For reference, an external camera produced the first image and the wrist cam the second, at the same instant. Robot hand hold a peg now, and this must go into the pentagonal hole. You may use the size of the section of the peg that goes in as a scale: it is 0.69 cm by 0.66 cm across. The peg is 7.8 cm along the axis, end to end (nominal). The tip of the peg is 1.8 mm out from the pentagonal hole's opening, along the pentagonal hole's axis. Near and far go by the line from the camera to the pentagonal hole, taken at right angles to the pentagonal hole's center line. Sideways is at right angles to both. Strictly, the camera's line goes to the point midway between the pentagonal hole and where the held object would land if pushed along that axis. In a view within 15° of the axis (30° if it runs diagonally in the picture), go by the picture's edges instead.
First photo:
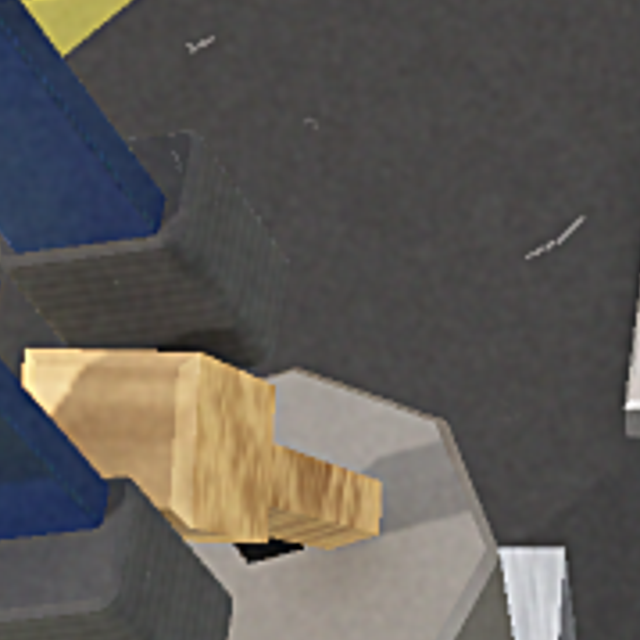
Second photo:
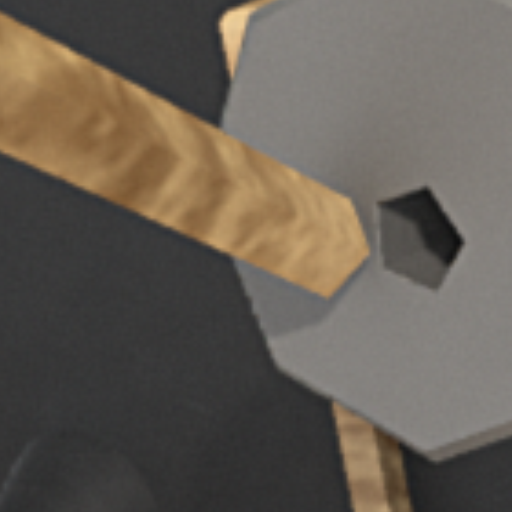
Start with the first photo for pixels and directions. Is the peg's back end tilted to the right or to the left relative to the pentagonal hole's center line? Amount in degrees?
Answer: 10° left
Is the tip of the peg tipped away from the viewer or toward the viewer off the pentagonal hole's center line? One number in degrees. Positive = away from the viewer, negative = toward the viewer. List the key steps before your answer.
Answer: Tip at [344, 507]
50 mm back along its center line: [209, 467]
If it were straight, that would be at [256, 131]
The difference has a component of 263.7 px toward the viewer
At about 11.97 px/mm, that's 263.7 / 11.97 = 22.0 mm
Its back end leans asin(22.0 / 50) = 26° that way, so its tip points away from the viewer
=> 26
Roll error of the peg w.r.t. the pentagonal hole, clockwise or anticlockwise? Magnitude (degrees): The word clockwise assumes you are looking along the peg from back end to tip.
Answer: 2° clockwise
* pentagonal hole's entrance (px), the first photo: [268, 524]
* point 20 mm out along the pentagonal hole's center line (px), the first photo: [231, 390]
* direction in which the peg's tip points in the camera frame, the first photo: [-0.04, 0.15, 0.99]
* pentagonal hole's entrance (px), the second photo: [416, 238]
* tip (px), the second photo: [326, 247]
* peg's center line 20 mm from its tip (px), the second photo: [155, 164]
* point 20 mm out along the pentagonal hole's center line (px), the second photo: [237, 316]
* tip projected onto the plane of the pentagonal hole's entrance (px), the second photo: [340, 241]
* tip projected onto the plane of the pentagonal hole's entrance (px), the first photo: [346, 518]
